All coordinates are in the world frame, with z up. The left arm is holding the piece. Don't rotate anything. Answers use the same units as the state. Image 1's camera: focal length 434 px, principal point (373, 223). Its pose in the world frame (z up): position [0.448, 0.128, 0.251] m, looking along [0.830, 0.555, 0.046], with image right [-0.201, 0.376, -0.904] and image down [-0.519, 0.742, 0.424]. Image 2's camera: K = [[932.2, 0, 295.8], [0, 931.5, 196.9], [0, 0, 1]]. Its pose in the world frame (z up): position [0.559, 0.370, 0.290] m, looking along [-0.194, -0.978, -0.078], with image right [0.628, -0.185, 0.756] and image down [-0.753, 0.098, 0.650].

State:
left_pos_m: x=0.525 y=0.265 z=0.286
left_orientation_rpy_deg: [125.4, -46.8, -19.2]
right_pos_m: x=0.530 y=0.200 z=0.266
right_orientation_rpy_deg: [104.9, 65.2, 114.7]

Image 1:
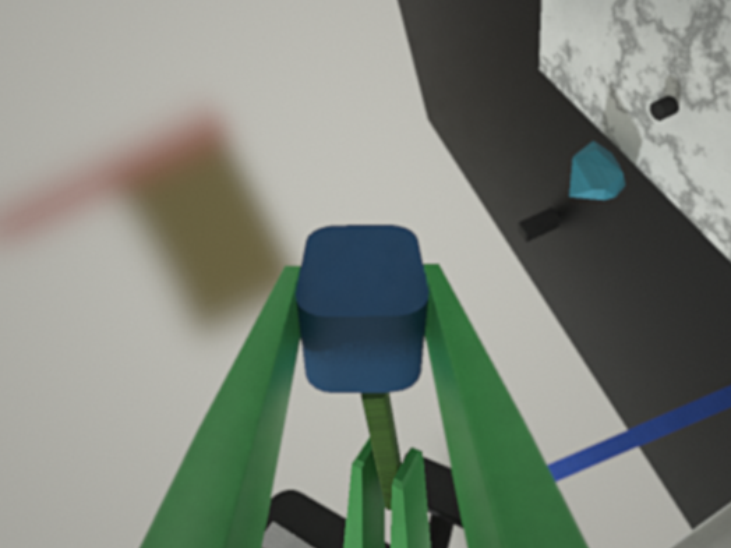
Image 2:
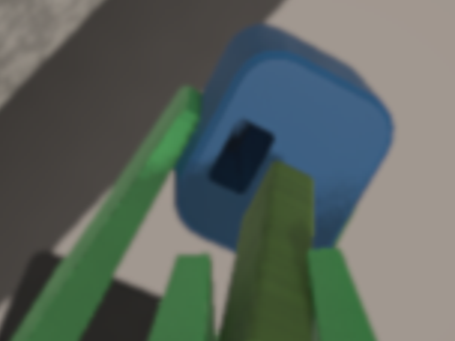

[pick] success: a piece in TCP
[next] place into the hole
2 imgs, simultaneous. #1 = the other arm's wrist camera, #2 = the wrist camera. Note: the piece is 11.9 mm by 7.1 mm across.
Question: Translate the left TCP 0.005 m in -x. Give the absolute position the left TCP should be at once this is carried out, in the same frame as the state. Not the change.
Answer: x=0.520 y=0.265 z=0.286
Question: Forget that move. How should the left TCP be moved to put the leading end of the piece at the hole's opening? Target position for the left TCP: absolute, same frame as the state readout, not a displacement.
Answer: x=0.524 y=0.252 z=0.275
